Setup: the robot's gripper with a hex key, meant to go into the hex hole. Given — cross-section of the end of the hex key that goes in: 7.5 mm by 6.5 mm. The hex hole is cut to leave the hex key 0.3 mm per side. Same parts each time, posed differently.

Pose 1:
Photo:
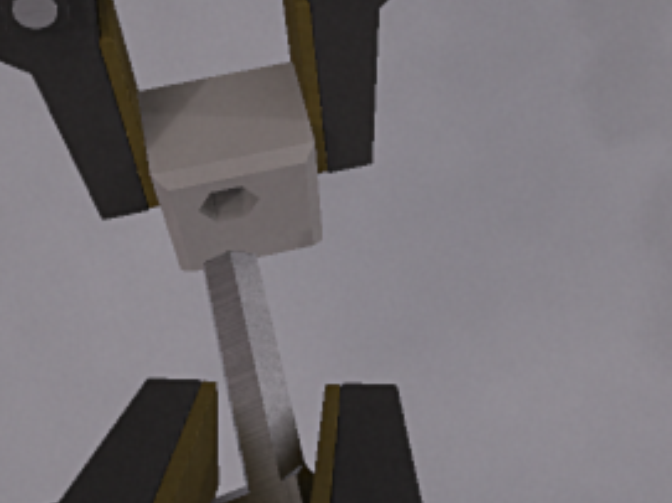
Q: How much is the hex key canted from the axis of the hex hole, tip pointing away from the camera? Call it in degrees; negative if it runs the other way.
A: -3
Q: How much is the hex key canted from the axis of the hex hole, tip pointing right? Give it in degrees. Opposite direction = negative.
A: -1
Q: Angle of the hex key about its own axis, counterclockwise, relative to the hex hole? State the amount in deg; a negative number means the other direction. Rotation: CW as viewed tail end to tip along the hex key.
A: 23
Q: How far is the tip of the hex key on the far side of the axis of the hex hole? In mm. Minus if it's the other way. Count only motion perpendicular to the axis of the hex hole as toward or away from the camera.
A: -3
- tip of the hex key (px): [229, 263]

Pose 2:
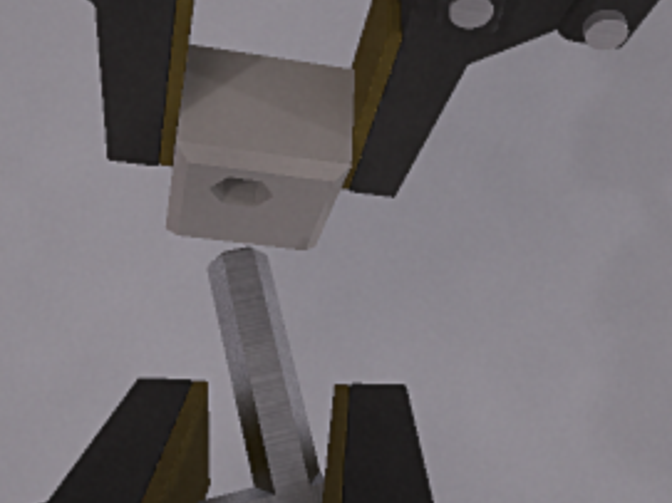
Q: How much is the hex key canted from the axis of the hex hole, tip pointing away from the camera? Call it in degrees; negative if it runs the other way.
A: -2
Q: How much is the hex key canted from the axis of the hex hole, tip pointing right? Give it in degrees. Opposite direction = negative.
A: -17
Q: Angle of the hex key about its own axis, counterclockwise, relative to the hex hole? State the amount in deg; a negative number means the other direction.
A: 6
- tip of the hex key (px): [236, 257]

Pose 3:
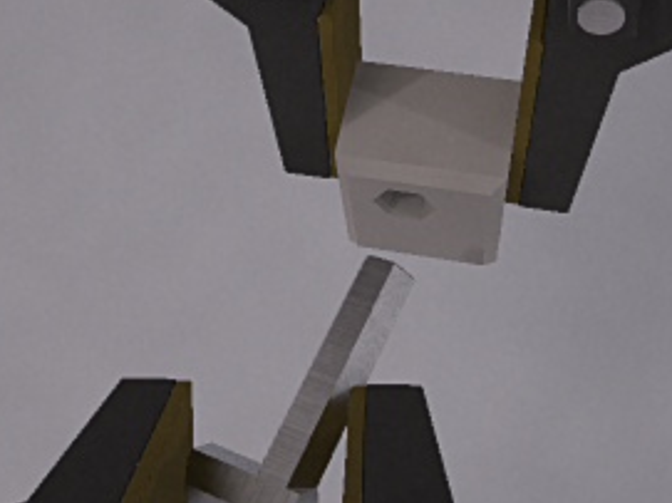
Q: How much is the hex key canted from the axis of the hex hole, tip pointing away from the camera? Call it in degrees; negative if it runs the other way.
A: -2
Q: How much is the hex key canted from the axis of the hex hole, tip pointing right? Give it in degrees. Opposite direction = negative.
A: 14
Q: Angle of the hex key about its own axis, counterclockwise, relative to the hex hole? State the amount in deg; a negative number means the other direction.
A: 14
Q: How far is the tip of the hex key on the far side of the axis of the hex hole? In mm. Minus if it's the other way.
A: -1
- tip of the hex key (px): [389, 269]

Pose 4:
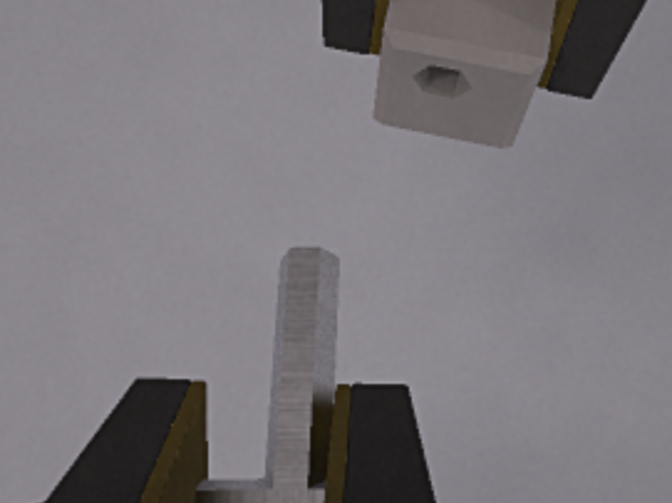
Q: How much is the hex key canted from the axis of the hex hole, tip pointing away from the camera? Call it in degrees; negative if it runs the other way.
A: 4
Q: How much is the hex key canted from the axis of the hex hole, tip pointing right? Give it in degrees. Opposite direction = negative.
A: -10
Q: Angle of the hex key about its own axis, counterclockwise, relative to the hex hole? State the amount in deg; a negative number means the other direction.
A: 12
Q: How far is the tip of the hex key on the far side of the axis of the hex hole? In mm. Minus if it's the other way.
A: 1
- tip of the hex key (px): [310, 256]
